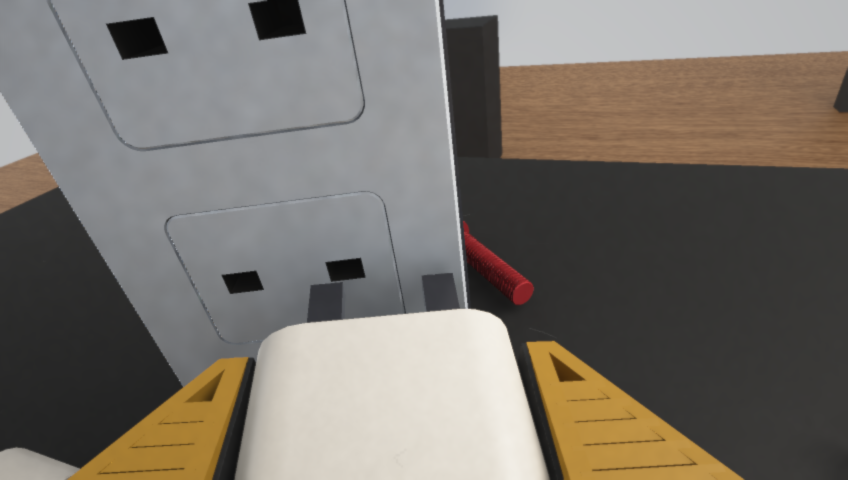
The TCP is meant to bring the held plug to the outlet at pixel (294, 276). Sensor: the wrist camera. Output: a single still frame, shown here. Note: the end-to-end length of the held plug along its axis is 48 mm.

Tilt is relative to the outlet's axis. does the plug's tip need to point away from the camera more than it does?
yes

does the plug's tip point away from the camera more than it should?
no

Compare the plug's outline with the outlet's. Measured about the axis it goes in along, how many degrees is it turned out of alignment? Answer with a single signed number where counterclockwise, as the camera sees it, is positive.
-6 degrees

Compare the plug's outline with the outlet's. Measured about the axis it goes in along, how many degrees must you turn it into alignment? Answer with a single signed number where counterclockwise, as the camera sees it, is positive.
+6 degrees

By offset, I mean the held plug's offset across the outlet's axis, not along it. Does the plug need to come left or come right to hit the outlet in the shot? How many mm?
Left, 18.0 mm

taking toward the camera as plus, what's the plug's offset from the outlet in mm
+5.4 mm

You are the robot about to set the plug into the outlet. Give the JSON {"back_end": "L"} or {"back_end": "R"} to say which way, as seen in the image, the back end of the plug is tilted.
{"back_end": "R"}
